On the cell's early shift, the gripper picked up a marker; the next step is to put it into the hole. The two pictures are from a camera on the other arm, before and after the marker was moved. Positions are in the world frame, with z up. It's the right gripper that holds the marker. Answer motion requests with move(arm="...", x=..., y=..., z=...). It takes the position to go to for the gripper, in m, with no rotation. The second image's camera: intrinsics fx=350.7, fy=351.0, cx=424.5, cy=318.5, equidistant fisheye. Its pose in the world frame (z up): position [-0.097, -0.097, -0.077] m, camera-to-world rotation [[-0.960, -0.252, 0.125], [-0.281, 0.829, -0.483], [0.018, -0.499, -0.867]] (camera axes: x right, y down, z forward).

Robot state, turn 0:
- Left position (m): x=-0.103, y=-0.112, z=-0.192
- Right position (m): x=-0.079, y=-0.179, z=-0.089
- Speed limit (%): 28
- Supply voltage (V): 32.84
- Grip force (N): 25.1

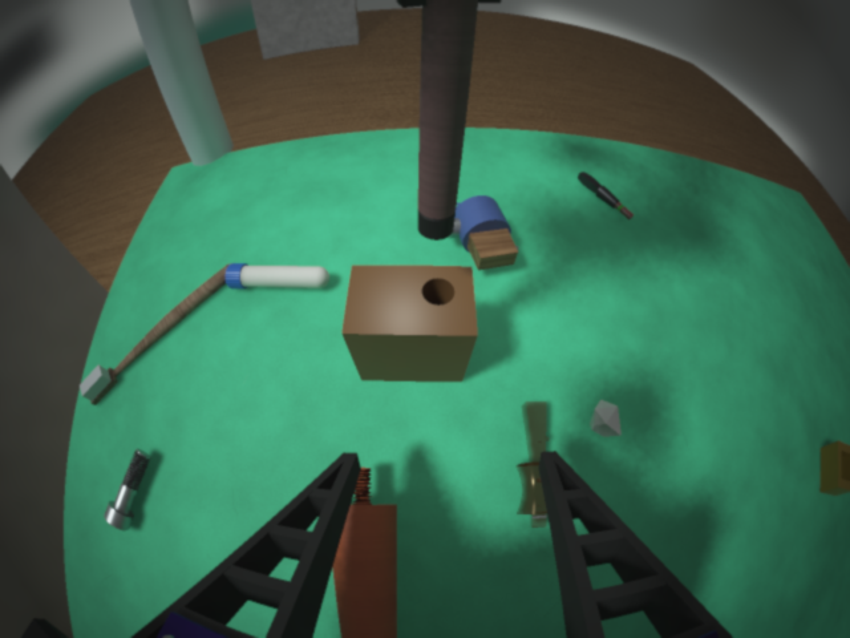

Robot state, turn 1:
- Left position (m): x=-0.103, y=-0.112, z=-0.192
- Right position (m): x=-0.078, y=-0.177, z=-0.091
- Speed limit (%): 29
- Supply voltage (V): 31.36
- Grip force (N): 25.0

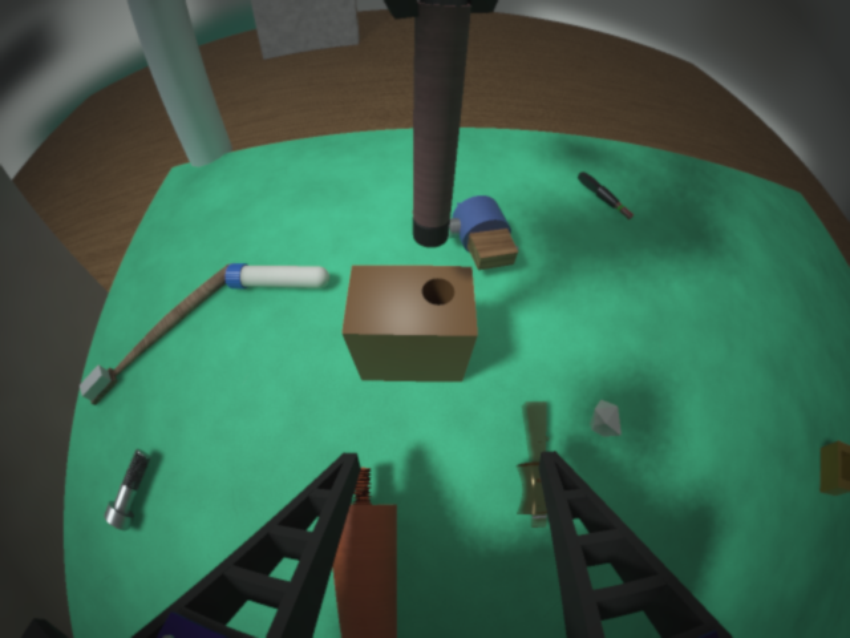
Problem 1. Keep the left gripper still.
move(arm="left", x=-0.103, y=-0.112, z=-0.192)
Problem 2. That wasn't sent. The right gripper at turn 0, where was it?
x=-0.079, y=-0.179, z=-0.089
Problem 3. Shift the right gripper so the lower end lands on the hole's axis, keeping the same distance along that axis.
move(arm="right", x=-0.083, y=-0.174, z=-0.091)
